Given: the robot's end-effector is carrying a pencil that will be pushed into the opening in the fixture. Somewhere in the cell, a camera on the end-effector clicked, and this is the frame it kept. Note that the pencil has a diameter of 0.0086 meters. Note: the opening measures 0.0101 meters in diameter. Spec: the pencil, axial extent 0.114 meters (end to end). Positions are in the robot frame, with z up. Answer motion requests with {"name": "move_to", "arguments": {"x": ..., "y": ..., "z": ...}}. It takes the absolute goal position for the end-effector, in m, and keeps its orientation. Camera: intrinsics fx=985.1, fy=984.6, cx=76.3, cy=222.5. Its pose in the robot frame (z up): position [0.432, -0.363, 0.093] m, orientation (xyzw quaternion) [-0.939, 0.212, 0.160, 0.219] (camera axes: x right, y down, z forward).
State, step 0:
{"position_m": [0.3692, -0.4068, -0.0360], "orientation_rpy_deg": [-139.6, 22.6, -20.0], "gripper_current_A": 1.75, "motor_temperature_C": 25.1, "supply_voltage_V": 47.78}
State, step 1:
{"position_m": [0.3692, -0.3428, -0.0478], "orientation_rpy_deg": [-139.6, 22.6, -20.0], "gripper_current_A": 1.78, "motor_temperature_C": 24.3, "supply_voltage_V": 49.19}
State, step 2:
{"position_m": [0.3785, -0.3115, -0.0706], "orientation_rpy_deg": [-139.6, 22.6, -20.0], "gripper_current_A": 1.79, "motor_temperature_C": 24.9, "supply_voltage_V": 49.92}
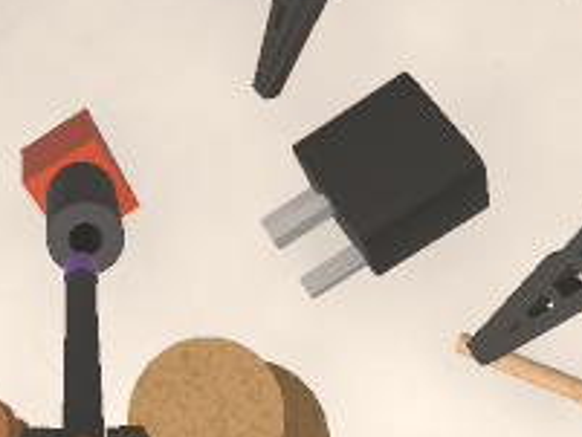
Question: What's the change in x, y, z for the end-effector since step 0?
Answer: [0.0093, 0.0953, -0.0346]
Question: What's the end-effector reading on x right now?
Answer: 0.3785 m
